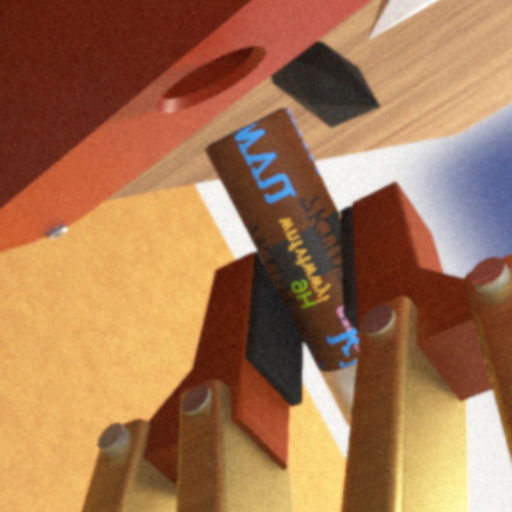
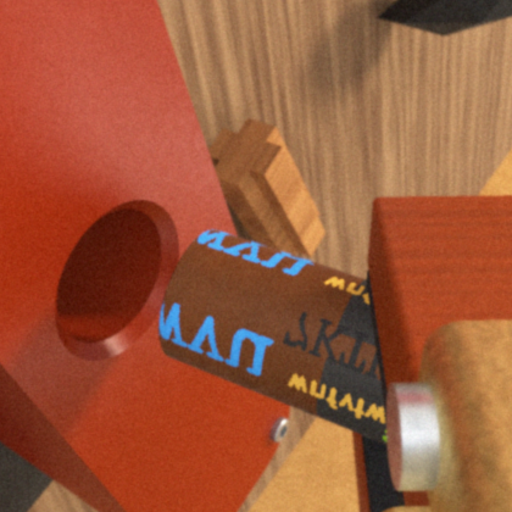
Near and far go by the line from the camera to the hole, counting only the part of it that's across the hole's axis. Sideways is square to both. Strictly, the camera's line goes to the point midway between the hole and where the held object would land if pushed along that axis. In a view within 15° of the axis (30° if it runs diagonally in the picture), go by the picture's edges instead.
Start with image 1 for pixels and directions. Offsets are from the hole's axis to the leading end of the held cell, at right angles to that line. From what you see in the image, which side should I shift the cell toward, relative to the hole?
The left
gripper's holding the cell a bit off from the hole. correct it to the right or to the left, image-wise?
to the left
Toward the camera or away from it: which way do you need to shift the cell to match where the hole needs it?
Toward
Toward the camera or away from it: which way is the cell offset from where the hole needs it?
Away
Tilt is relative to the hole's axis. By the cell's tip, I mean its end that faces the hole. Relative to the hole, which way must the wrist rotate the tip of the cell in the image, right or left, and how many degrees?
Left, 2 degrees
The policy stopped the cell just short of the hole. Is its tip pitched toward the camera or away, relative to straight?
Its tip is pitched toward the camera.
